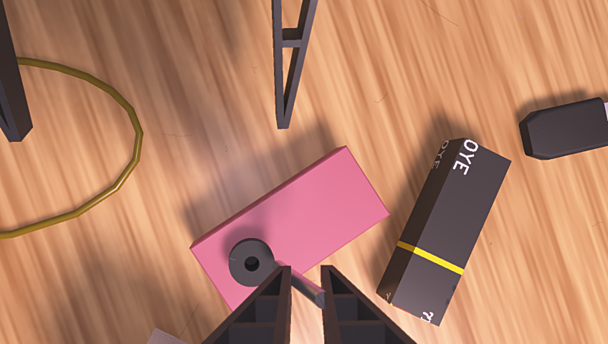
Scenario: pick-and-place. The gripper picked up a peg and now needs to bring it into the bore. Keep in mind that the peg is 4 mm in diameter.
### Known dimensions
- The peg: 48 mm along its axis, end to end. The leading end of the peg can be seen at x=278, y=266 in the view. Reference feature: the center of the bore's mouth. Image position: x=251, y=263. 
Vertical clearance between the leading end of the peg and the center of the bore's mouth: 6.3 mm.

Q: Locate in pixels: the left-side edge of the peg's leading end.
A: x=271, y=266
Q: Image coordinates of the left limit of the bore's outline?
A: x=244, y=263
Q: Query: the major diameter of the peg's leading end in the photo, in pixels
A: 13
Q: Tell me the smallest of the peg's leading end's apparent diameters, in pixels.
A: 12
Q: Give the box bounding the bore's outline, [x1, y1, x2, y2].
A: [244, 256, 259, 271]
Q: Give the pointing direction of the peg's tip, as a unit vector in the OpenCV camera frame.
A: [-0.26, 0.01, 0.97]
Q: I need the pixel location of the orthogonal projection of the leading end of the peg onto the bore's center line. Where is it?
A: x=252, y=267
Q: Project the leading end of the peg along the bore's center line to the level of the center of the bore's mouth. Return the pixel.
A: x=276, y=263
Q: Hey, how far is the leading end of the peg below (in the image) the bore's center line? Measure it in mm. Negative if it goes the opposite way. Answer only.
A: 0
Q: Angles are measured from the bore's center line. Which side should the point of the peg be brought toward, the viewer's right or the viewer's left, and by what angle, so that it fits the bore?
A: The viewer's right, 8°
